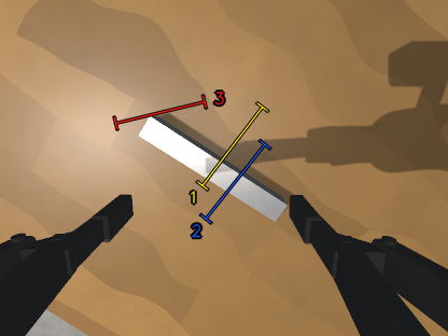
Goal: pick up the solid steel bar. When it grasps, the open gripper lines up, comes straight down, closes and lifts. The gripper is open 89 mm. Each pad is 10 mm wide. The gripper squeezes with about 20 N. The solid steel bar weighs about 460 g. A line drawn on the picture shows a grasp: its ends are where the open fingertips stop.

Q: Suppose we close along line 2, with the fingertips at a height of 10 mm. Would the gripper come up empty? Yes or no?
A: No
